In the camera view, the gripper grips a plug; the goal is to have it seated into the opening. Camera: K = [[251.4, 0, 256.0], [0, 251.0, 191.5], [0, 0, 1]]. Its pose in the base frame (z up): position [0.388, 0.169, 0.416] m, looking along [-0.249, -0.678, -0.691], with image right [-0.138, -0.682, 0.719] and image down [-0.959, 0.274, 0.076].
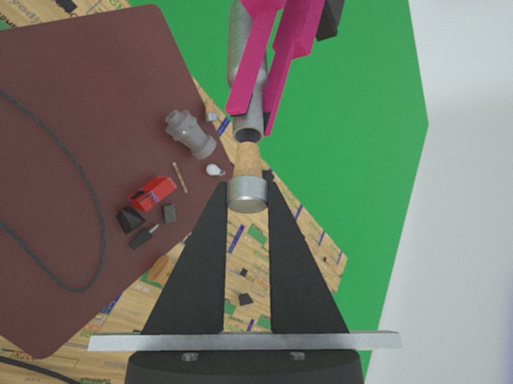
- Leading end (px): (247, 148)
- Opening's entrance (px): (248, 136)
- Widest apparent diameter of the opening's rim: 27 px
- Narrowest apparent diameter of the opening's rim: 16 px
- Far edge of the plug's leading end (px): (247, 154)
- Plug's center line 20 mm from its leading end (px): (247, 180)
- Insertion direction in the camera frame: [-0.02, -0.91, 0.40]
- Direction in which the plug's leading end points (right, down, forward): [-0.01, -0.90, 0.43]
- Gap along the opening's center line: 10 mm
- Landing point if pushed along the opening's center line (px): (247, 134)
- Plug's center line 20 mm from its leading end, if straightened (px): (248, 181)
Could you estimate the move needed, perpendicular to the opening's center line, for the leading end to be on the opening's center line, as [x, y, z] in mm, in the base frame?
[-1.4, -1.2, -1.2]
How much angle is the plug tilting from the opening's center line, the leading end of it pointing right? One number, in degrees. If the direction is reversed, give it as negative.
+1
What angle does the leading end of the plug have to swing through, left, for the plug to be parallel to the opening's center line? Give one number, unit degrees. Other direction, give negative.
+1
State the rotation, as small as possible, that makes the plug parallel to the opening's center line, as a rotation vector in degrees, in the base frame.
[0, 0, 2]
